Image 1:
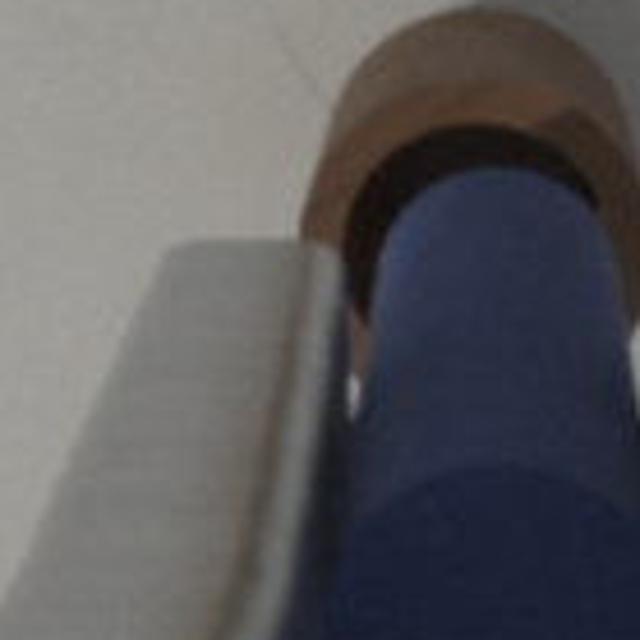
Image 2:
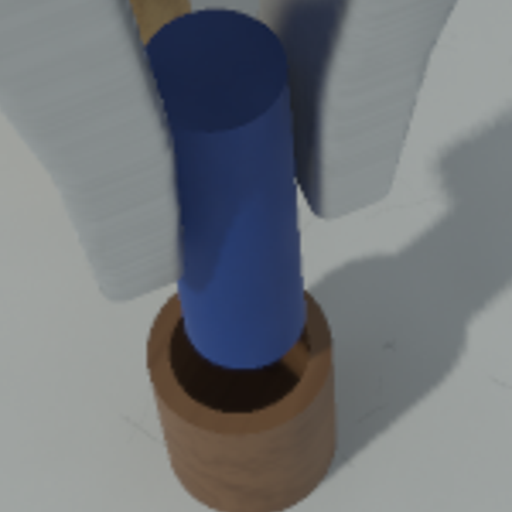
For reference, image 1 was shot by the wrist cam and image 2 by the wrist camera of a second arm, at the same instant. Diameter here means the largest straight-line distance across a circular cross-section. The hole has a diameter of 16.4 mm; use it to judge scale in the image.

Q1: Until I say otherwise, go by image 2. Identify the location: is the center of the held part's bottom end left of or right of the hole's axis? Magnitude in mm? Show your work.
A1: Tip at (244, 314), hole at (239, 349)
Gap along the axis ≈ 7.2 mm
Pushed straight in, it lands at (248, 343)
Its miss has a component of 9.8 px right
Scale that way ≈ 8.64 px/mm
Offset = 9.8 / 8.64 = 1.1 mm
Answer: 1.1 mm right
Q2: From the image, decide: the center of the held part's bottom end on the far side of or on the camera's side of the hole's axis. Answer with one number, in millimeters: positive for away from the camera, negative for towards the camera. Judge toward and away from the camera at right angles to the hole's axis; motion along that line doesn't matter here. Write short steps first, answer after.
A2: Image 2: tip at (244, 314), hole at (239, 349)
Image 1: tip at (497, 284), hole at (476, 254)
Let g be the gap along the axis, d the offset away from image 2's camera, and s the offset to the right in image 2
s ≈ 1.1 mm
In image 2 it looks 3.8 mm out along the axis: 0.45 g + 0.89 d - 0.01 s = 3.8
In image 1 it looks 1.6 mm out along the axis: 0.27 g - 0.93 d + 0.24 s = 1.6
Solving: g = 7.2 mm, d = 0.6 mm
Answer: 0.6
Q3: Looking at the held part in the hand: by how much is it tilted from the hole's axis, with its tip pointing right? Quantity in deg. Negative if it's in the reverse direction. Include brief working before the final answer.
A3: Tip at (244, 314)
30 mm back along its center line: (226, 174)
If it were straight, that would be at (226, 174)
The difference has a component of 0.5 px left
At about 10.11 px/mm, that's 0.5 / 10.11 = 0.0 mm
Its tail end leans asin(0.0 / 30) = 0° that way
Answer: 0
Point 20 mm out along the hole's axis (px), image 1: (474, 356)
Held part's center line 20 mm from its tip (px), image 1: (498, 396)
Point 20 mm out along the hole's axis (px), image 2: (227, 265)
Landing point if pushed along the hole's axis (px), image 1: (497, 250)
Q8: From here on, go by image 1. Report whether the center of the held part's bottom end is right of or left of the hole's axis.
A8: Right
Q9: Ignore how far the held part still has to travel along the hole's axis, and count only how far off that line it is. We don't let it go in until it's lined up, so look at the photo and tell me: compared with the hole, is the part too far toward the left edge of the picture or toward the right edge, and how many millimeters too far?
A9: Toward the right edge, 1.2 mm
